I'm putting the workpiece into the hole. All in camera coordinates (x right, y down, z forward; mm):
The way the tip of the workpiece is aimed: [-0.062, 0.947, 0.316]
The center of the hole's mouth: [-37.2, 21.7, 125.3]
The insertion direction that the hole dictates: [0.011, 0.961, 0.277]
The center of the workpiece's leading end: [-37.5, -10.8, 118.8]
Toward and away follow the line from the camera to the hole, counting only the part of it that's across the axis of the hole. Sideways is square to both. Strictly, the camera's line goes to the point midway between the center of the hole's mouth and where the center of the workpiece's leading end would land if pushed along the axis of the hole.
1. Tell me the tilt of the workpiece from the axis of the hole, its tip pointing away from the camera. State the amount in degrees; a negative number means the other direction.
4
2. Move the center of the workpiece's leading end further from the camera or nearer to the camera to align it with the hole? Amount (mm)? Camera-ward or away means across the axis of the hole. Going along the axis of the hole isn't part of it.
2.6 mm nearer
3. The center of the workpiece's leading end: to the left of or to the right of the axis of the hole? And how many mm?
0.9 mm right
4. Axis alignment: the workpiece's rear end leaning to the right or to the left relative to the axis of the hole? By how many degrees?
3° right
